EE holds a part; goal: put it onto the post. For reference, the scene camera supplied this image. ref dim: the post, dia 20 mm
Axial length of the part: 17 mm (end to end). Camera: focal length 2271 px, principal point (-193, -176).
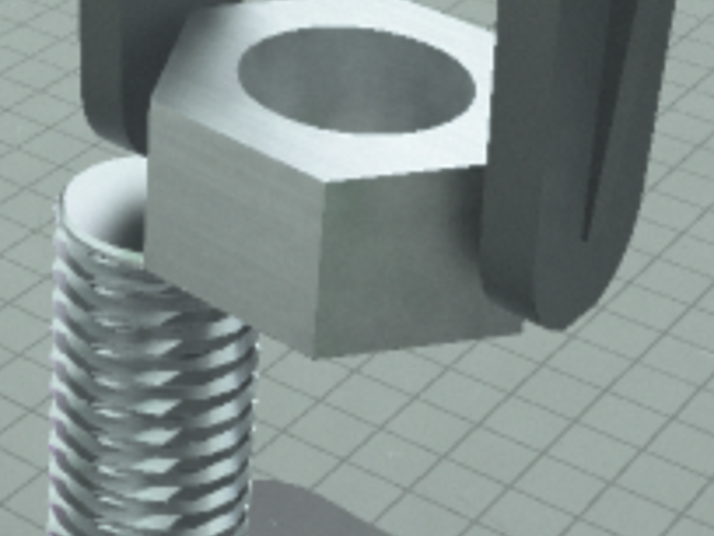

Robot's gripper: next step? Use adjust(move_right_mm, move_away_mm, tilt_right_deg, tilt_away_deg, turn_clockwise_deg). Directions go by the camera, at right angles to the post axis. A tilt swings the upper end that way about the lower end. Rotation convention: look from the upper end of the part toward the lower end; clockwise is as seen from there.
adjust(-16.3, 5.2, 0, 0, 0)
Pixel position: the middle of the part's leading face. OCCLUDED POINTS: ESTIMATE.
(342, 247)
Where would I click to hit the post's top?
(161, 204)
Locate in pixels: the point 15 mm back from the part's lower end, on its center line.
(353, 98)
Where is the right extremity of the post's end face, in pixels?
(260, 213)
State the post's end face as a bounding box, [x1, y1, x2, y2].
[64, 156, 260, 256]
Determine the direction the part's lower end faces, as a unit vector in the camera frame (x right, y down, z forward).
[0.02, 0.93, 0.36]
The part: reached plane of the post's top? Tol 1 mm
Yes
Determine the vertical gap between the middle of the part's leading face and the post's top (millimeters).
0.3 mm
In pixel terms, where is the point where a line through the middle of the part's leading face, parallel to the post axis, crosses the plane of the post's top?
(342, 250)
